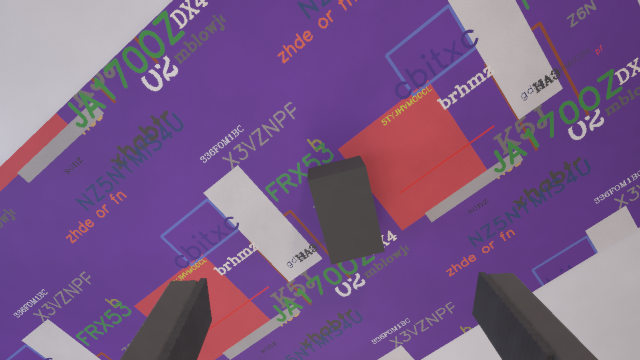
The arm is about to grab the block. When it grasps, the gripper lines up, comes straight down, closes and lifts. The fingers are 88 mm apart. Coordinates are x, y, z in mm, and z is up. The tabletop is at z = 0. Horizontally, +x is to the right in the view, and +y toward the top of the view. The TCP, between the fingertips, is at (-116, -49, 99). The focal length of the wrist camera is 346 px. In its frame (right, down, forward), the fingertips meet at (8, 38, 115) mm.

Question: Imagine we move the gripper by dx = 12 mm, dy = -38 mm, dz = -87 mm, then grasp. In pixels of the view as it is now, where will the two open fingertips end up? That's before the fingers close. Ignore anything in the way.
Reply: (275, 260) and (420, 256)

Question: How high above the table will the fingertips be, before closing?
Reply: 12 mm

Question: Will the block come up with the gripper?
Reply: No

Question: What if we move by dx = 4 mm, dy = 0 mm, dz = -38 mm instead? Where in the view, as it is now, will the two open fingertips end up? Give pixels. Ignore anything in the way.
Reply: (244, 243) and (445, 239)

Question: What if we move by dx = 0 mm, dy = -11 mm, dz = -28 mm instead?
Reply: (231, 277) and (440, 272)

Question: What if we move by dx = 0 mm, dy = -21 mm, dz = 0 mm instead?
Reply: (216, 350) and (466, 343)

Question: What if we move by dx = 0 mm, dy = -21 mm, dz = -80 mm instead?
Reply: (252, 239) and (406, 236)

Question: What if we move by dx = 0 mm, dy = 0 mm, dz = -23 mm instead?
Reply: (225, 261) and (448, 257)

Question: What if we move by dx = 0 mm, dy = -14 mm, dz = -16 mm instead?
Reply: (224, 303) and (451, 298)

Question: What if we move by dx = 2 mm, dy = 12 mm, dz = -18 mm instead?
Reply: (225, 239) and (463, 235)

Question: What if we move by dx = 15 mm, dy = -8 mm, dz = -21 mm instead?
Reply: (265, 280) and (485, 275)
